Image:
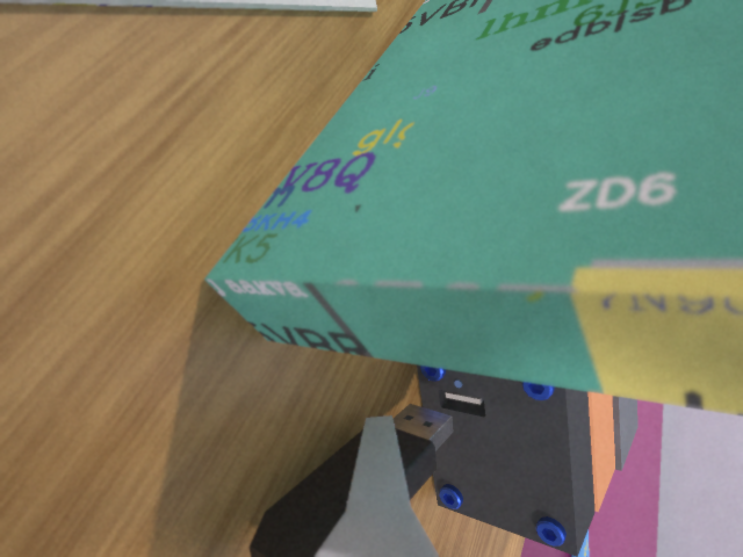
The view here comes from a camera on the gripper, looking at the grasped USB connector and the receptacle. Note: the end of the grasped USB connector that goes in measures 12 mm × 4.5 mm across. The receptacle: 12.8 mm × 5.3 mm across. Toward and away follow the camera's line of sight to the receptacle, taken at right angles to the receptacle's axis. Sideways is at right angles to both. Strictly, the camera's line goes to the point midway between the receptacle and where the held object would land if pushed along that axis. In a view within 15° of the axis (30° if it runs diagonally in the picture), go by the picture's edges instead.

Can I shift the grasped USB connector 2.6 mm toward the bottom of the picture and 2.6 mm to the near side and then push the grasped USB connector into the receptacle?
No. Twist the grasped USB connector 5 deg counterclockwise, as seen from its rear end. Then make that move, and slide it straight in.

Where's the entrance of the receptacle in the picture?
(461, 403)

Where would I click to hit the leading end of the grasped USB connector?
(431, 417)

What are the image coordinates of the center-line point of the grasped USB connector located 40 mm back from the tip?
(317, 528)

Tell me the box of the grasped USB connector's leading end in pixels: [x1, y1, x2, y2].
[409, 402, 453, 432]

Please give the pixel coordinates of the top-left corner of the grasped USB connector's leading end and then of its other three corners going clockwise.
(409, 402), (452, 415), (453, 432), (411, 418)

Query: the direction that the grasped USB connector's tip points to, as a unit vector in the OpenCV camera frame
[0.61, -0.29, 0.74]

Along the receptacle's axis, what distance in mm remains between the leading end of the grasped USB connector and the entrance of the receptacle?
8.6 mm

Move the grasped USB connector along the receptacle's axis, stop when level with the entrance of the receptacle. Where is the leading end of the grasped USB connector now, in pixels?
(448, 400)
